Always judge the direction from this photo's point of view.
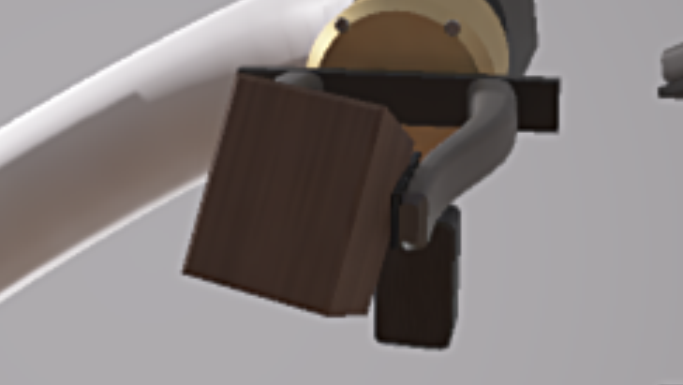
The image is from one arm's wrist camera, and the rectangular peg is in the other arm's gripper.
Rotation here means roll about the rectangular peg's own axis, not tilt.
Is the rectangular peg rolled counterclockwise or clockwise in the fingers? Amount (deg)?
Clockwise, 11 degrees
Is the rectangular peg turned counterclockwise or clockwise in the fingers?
Clockwise
